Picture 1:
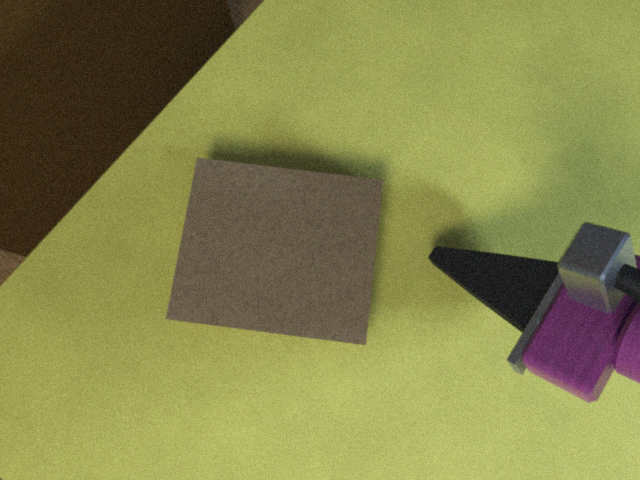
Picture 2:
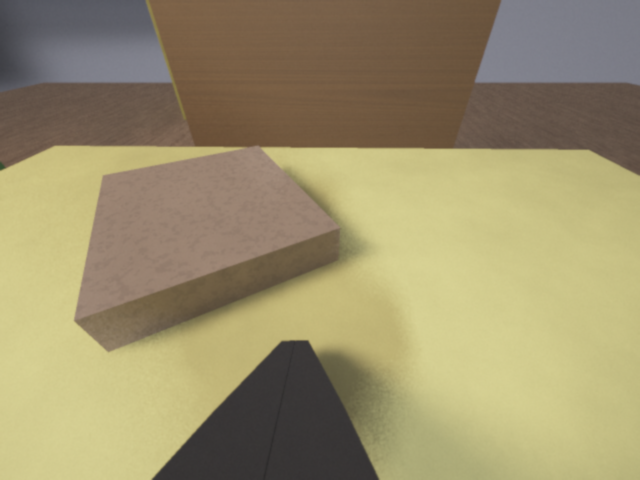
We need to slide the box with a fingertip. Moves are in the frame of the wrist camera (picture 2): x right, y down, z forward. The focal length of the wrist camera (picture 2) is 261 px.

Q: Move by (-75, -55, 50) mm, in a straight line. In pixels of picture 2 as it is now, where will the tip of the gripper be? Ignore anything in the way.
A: (181, 226)

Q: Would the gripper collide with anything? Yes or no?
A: Yes

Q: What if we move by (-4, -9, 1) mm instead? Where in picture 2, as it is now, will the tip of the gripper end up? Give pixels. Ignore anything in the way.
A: (286, 328)

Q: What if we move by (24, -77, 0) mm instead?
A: (352, 169)

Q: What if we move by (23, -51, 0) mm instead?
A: (349, 230)

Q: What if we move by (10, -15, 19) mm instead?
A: (319, 304)
